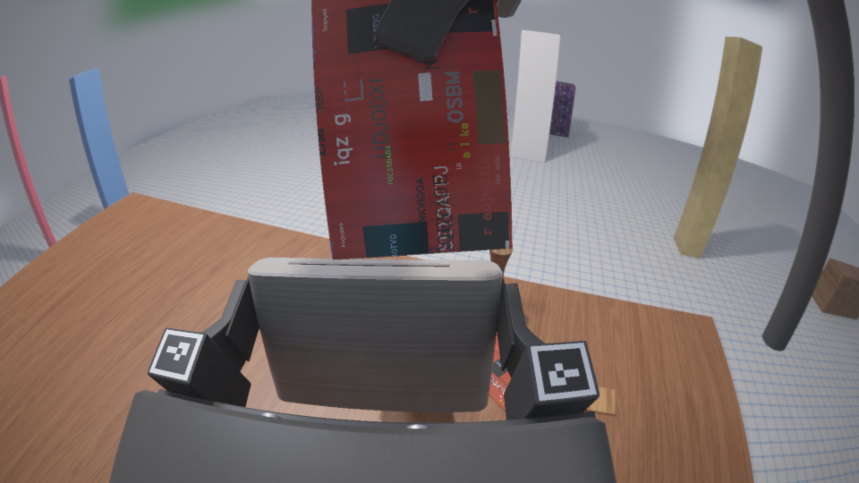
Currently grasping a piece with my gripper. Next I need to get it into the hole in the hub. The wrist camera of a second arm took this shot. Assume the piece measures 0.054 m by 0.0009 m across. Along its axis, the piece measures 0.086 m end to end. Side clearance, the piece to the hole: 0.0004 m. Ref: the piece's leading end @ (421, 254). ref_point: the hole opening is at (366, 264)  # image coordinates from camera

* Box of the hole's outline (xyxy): [290, 261, 448, 266]
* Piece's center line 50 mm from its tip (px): (407, 81)
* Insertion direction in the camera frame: [-0.01, 0.95, 0.31]
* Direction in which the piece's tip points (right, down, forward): [0.07, 0.97, 0.25]
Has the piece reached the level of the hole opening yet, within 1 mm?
No
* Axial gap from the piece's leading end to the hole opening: 7 mm
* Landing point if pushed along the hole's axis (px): (421, 276)
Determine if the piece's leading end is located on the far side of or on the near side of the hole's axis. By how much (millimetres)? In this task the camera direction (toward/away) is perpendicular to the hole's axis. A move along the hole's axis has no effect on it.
Near side, 12 mm
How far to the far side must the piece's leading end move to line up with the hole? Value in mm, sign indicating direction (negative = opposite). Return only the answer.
12
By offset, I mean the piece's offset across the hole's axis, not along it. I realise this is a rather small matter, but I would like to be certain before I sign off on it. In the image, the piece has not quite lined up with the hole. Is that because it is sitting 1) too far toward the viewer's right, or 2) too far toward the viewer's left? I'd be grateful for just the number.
1
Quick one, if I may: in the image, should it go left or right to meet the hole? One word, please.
left
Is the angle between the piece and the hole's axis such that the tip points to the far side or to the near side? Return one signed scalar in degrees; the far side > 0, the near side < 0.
-4.1
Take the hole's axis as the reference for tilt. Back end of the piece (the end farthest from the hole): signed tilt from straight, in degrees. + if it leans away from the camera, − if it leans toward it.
4.1°
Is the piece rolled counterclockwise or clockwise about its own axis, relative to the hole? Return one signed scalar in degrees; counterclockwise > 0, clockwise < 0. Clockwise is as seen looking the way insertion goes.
0.0
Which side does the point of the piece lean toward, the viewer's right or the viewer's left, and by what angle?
The viewer's right, 4.0°
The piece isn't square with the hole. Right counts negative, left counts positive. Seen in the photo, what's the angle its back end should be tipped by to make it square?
-4.0°
